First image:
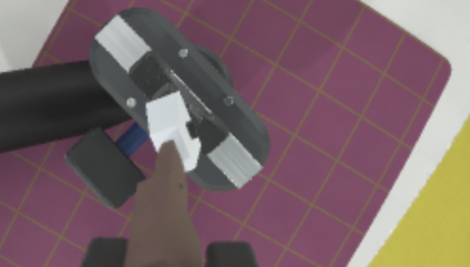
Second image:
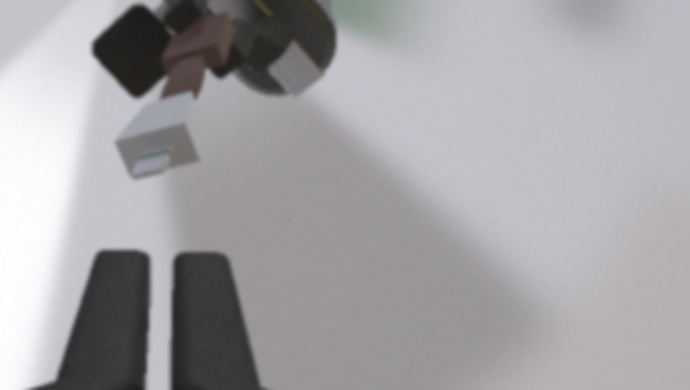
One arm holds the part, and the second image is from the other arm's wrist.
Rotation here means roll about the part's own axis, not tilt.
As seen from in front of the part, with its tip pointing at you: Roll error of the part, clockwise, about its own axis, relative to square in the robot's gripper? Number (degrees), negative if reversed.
23.2
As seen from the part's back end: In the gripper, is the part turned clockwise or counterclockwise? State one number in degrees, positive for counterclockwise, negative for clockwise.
23.2
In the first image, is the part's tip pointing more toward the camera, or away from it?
Away
